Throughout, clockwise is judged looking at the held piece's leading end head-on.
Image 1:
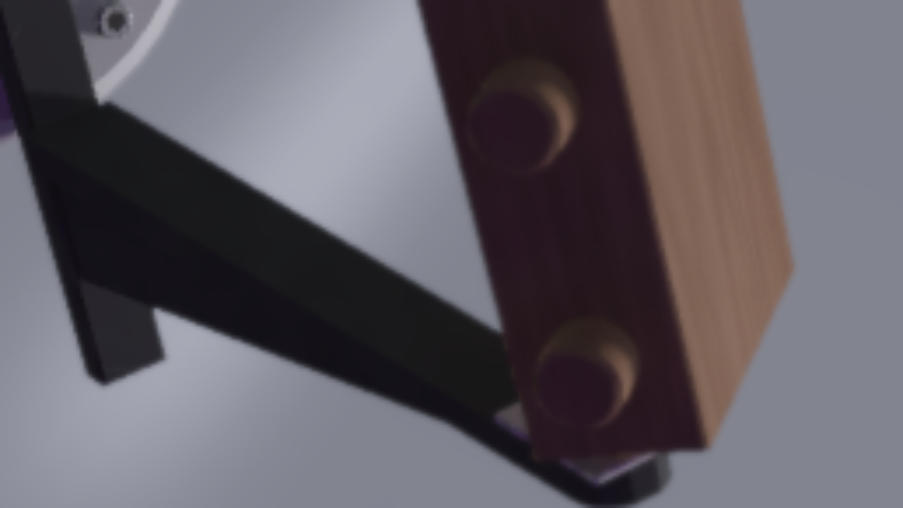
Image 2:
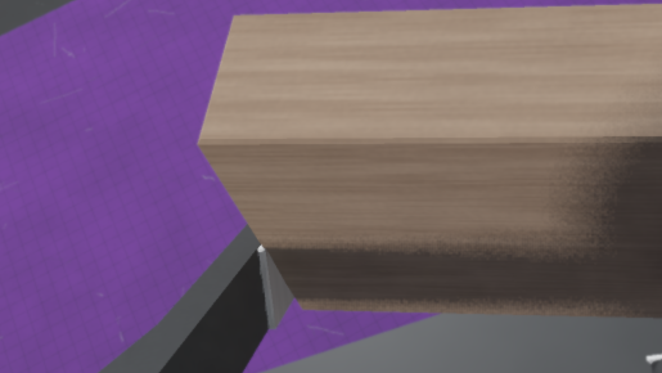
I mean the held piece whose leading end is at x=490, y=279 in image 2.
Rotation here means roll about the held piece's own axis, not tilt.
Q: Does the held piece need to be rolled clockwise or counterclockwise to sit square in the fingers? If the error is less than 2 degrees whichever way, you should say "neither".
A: Clockwise

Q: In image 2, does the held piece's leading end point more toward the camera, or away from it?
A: Away
